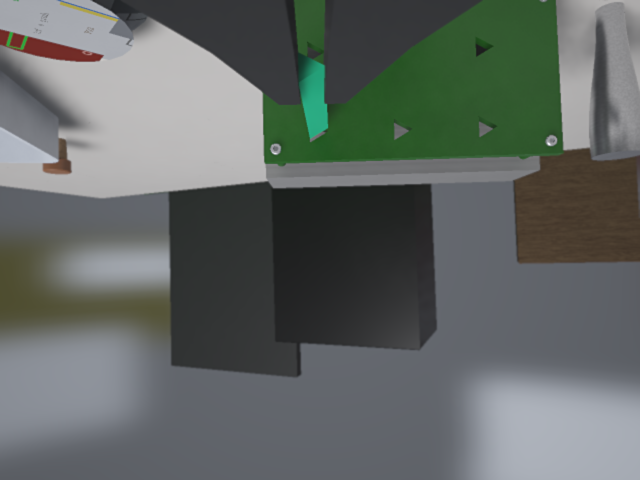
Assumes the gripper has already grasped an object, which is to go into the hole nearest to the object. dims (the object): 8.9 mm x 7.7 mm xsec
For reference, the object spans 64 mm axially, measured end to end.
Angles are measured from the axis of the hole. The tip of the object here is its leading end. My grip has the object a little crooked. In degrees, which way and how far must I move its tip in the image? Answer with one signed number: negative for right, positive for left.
1.5°

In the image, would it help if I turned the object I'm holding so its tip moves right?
No

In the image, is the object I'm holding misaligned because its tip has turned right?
Yes
